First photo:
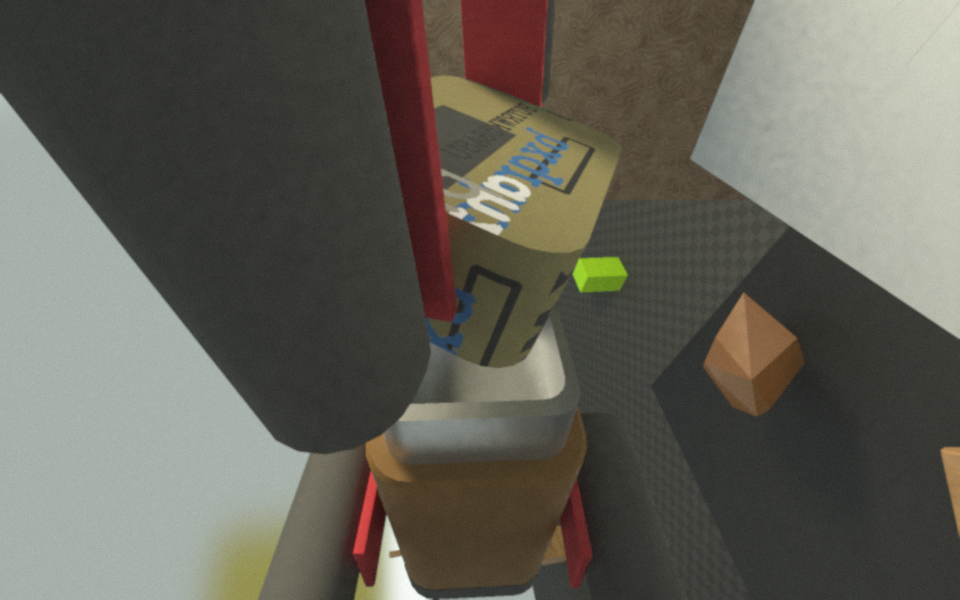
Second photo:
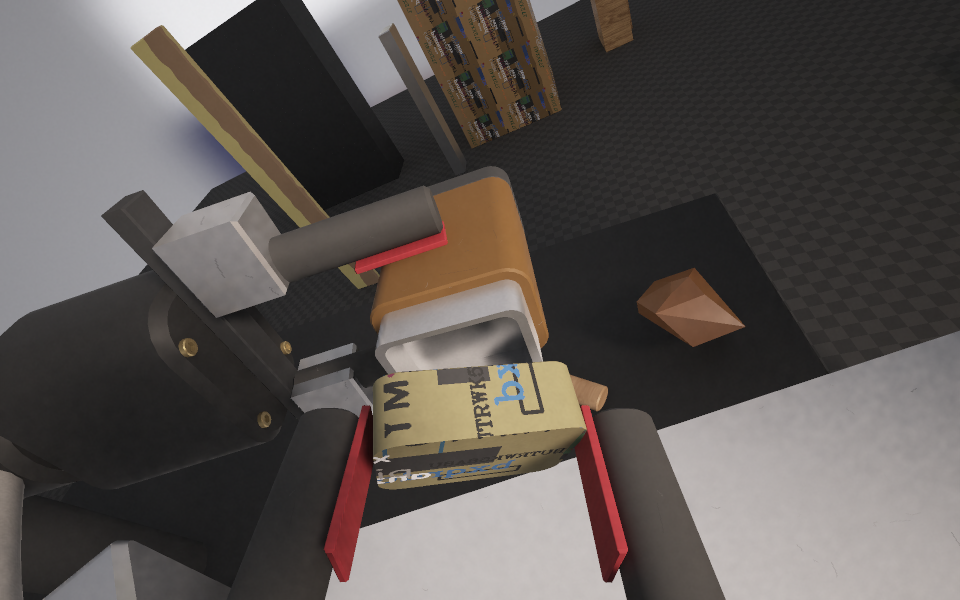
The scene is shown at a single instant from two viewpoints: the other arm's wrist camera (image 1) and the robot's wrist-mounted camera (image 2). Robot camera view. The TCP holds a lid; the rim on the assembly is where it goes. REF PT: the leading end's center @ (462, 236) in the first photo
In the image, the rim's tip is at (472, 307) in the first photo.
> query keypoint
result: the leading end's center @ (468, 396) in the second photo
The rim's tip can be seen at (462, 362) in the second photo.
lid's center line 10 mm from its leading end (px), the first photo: (483, 166)
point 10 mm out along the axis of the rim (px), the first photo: (473, 252)
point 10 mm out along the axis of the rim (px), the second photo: (462, 397)
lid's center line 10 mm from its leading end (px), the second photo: (475, 442)
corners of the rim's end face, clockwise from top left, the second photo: (368, 348), (522, 306), (547, 376), (413, 408)
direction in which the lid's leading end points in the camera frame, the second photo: [-0.15, -0.79, 0.60]
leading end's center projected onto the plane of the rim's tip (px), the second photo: (467, 357)
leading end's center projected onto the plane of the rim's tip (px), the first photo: (463, 298)

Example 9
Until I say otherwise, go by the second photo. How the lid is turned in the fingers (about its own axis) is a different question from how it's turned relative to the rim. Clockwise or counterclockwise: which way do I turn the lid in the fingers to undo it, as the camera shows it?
counterclockwise

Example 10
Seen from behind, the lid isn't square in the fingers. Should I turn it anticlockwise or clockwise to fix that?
anticlockwise

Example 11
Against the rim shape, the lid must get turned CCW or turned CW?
CCW

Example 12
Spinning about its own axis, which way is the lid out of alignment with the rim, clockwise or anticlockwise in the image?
It's out clockwise.

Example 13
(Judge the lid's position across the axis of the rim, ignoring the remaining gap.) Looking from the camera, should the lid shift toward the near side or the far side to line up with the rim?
Far side

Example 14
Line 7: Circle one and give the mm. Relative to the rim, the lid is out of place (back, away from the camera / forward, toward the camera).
Forward, toward the camera, 1.9 mm

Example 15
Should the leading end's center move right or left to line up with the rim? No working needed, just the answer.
left

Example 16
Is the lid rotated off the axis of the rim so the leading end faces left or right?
left

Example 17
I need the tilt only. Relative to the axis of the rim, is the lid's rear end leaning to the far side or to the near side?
far side

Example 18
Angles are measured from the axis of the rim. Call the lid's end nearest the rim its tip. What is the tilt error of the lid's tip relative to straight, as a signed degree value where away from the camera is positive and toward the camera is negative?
-13°
